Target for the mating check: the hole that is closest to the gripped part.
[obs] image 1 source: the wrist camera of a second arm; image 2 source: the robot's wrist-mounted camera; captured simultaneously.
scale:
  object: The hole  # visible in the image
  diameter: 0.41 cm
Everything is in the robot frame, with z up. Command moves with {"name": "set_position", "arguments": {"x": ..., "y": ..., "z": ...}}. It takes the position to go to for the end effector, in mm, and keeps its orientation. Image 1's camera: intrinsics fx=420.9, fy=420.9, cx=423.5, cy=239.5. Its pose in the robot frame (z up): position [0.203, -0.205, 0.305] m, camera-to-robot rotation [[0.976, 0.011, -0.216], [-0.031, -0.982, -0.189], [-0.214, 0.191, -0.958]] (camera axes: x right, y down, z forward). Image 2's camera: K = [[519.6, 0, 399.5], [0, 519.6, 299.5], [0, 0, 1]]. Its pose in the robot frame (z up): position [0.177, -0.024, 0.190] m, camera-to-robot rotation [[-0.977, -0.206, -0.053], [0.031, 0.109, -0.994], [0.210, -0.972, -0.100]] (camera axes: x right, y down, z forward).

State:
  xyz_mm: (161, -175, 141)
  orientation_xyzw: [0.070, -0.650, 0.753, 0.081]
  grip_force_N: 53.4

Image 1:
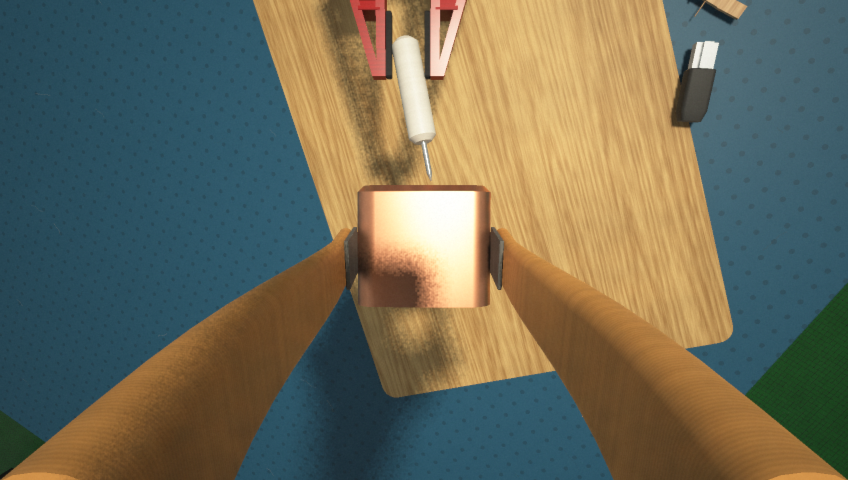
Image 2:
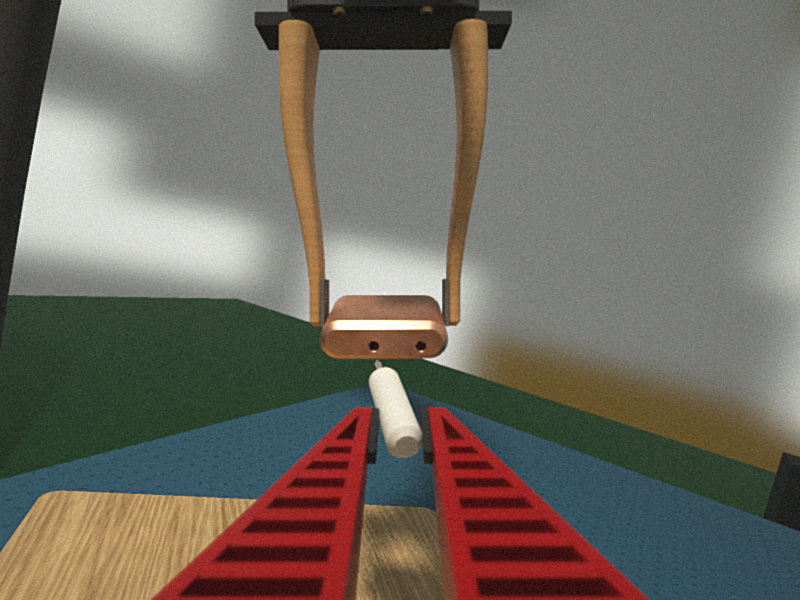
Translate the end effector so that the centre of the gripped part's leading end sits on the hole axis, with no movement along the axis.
{"name": "set_position", "arguments": {"x": 163, "y": -174, "z": 145}}
